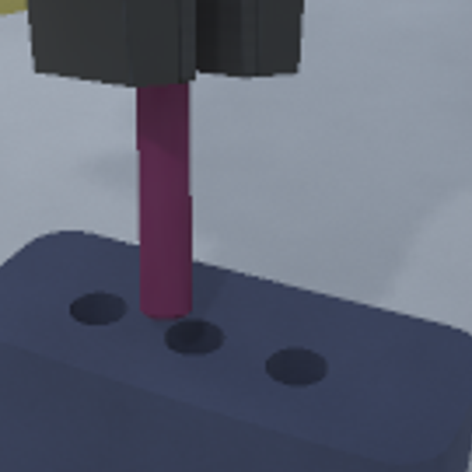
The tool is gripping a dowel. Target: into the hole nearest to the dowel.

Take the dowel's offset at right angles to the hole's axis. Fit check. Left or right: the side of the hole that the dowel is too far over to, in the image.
Left
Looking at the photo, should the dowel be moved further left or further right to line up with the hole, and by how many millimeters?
Further right, 3.1 mm
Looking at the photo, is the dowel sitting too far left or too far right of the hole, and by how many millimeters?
Too far left, 3.1 mm
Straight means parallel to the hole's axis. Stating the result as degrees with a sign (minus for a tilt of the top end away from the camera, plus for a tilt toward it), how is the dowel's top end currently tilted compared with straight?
-19°
